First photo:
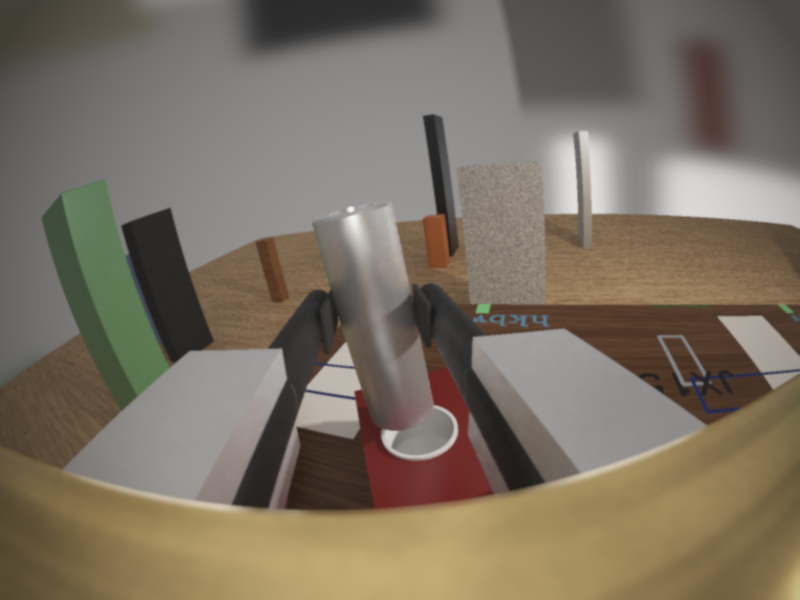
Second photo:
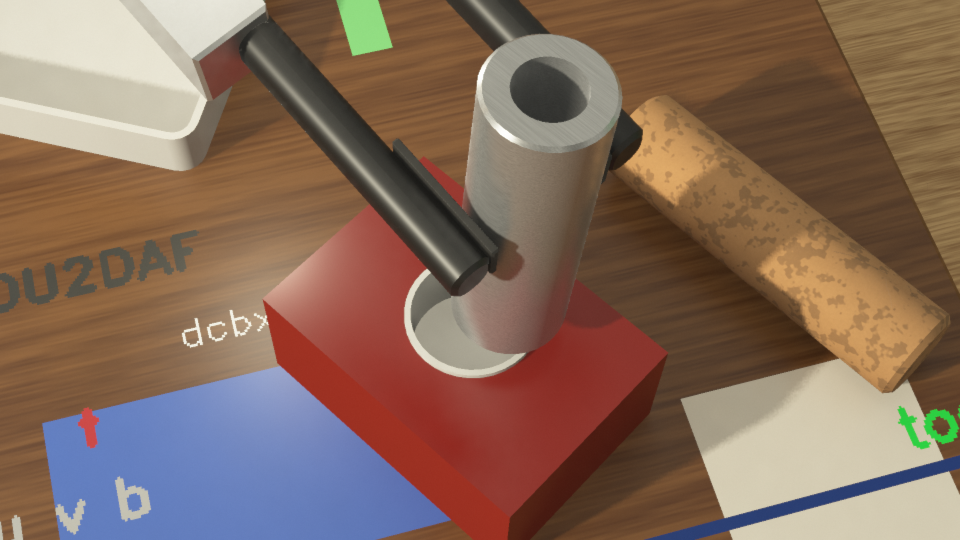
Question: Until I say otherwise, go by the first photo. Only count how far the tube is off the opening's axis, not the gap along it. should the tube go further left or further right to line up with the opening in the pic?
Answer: further right
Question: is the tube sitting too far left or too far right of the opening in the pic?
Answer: too far left
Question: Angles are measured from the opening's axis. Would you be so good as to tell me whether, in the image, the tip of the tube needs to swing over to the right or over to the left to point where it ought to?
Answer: It needs to swing 3° over to the left.
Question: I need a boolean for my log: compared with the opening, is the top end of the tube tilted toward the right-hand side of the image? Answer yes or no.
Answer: no
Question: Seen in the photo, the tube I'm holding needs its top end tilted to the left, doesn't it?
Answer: No
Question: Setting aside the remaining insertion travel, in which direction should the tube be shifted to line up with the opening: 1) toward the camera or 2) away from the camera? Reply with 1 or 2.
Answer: 1
